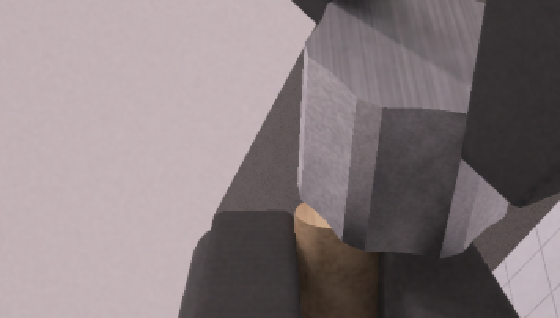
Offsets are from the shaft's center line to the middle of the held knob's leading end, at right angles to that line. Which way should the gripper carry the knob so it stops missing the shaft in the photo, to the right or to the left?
It should carry it to the left.
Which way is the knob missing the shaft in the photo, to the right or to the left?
It's missing it to the right.
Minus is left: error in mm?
6.3 mm
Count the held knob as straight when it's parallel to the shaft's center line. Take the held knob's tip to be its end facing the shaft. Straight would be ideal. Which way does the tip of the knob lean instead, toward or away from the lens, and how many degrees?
Away from the lens, 20.3°
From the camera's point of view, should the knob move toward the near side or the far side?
Toward the far side.
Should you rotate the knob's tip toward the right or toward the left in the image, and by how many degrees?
Toward the right, 4.1°
